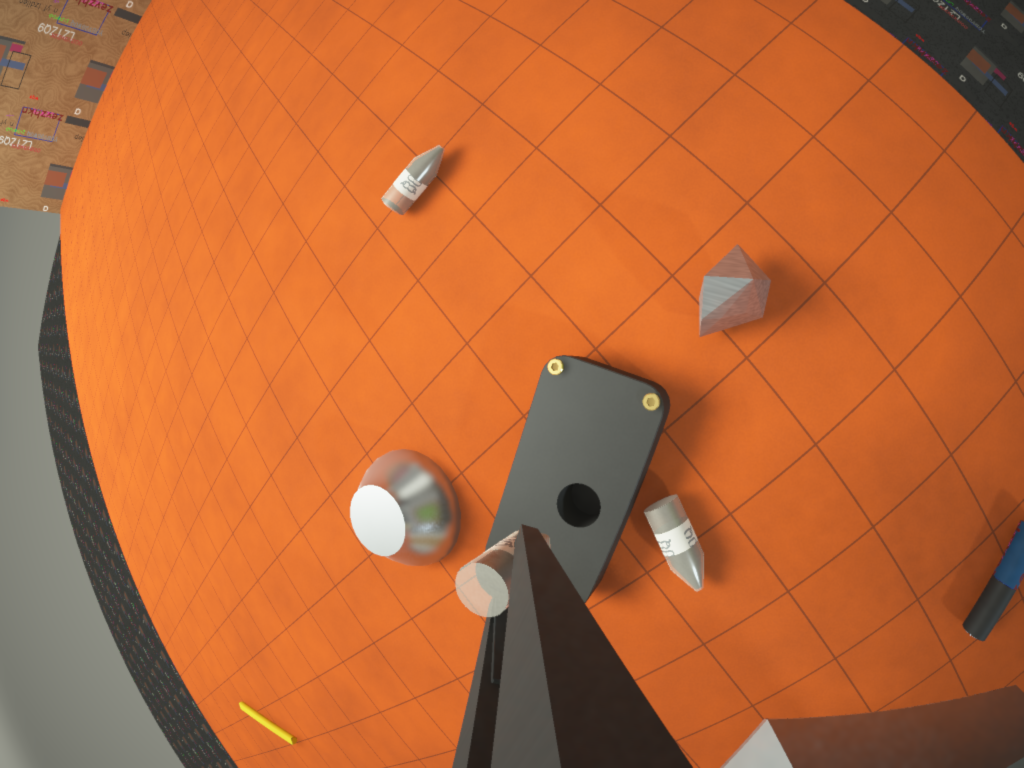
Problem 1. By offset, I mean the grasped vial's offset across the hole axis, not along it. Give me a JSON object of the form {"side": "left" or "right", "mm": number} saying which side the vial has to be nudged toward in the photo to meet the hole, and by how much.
{"side": "left", "mm": 1.9}
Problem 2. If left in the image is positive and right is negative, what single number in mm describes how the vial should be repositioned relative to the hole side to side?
+1.9 mm
